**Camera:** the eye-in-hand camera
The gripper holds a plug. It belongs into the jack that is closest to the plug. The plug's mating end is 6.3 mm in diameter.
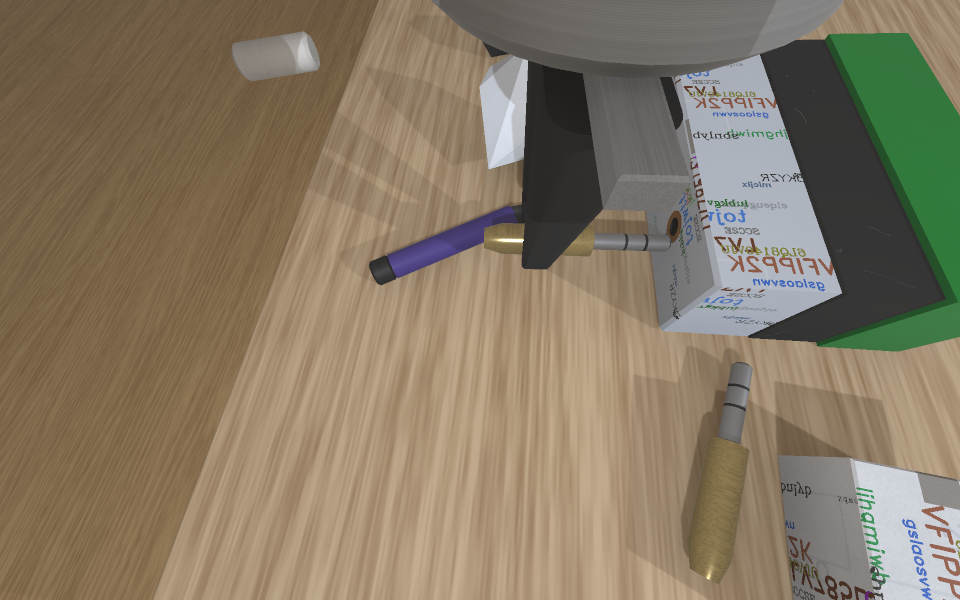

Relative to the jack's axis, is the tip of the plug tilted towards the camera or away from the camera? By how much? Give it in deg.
Away, 5 degrees
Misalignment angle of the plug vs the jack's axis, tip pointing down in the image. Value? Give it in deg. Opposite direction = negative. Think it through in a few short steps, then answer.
Tip at x=668, y=243
50 mm back along its center line: x=537, y=239
If it were straight, that would be at x=536, y=238
The difference has a component of 1.1 px down in the image
At about 2.6 px/mm, that's 1.1 / 2.6 = 0.4 mm
Its tail end leans asin(0.4 / 50) = 0° that way
Answer: 0
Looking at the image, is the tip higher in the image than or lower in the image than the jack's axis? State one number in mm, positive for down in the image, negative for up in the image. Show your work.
Tip at x=668, y=243, jack at x=673, y=226
Gap along the axis ≈ 1.3 mm
Pushed straight in, it lands at x=671, y=243
Its miss has a component of 16.8 px down in the image
Scale that way ≈ 2.69 px/mm
Offset = 16.8 / 2.69 = 6.2 mm
Answer: +6.2
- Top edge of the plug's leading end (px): x=668, y=237
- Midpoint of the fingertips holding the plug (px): x=534, y=245
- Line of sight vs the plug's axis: 63 degrees
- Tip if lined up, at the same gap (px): x=670, y=226
